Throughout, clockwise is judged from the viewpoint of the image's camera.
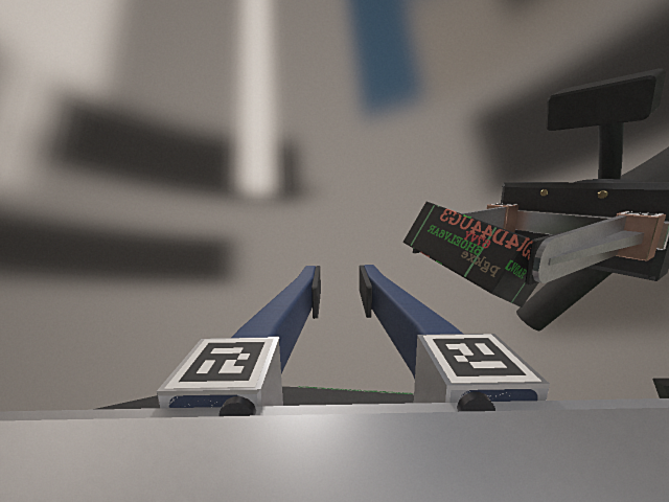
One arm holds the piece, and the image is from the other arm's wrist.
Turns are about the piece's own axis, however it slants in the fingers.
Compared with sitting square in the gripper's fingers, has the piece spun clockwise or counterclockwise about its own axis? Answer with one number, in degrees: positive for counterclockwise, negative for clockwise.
-12.2
